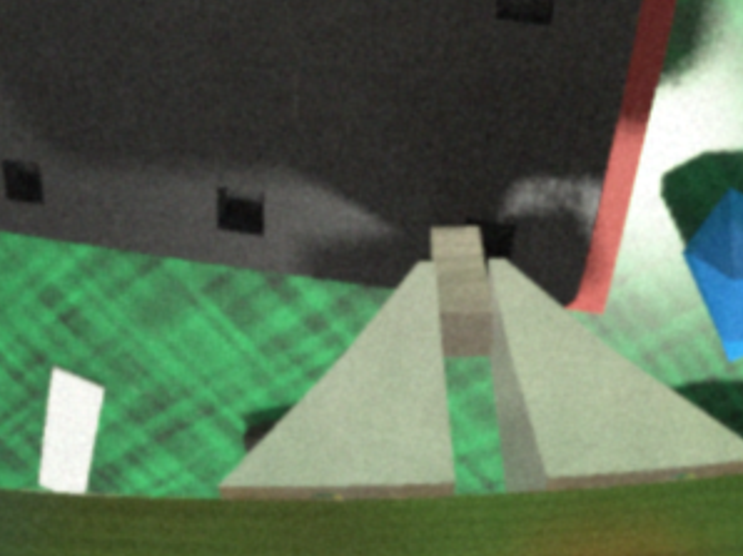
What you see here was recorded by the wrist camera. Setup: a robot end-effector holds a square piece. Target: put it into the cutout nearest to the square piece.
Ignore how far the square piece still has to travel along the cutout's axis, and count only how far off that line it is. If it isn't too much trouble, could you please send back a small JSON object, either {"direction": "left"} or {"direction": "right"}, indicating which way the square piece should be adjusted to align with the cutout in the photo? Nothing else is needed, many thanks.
{"direction": "right"}

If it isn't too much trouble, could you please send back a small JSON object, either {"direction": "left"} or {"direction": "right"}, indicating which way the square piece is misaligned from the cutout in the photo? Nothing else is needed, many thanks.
{"direction": "left"}

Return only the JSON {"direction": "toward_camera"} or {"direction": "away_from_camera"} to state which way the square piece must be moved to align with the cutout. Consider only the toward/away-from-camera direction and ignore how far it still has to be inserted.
{"direction": "toward_camera"}

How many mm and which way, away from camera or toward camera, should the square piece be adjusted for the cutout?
1.0 mm toward the camera.

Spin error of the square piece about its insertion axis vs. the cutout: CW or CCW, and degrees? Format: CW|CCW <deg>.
CCW 7.5

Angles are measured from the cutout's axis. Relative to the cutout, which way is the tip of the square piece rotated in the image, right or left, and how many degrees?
Left, 5.8 degrees

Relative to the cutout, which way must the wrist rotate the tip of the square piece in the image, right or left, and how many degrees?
Right, 5.8 degrees
